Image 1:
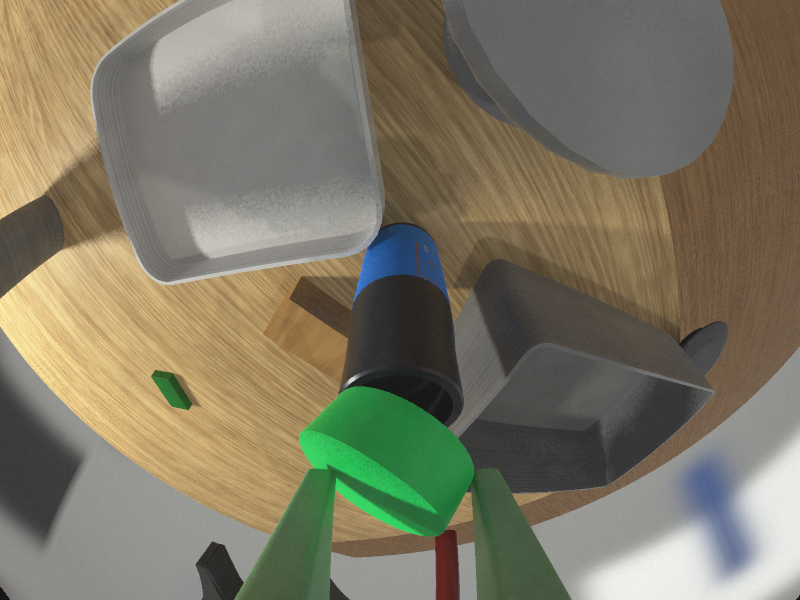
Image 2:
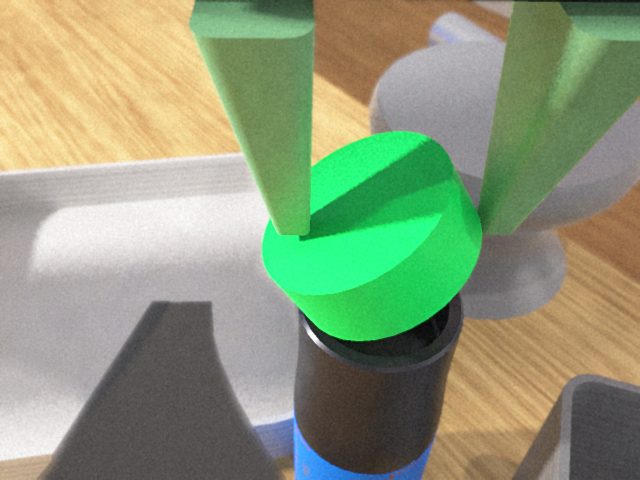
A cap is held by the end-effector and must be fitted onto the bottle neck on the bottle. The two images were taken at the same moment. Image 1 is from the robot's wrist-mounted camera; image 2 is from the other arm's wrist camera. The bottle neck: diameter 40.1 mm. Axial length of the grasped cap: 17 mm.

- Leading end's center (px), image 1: (400, 445)
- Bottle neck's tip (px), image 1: (400, 410)
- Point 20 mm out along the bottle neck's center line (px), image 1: (400, 466)
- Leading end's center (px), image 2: (385, 255)
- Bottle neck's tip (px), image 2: (381, 299)
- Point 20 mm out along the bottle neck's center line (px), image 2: (389, 241)
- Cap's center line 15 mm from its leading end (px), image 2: (355, 213)
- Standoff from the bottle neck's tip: 13.8 mm
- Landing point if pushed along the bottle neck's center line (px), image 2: (380, 295)
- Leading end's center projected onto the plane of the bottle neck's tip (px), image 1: (400, 407)

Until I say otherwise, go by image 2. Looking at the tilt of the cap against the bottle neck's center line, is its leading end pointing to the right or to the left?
Right

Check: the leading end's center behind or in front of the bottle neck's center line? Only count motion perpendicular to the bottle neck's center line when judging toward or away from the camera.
Behind

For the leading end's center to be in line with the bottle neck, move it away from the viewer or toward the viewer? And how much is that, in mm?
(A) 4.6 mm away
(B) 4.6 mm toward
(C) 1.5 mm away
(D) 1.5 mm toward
D

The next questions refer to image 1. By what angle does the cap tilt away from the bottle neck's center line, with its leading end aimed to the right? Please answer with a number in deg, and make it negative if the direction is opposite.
+31

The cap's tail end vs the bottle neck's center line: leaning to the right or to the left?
Left
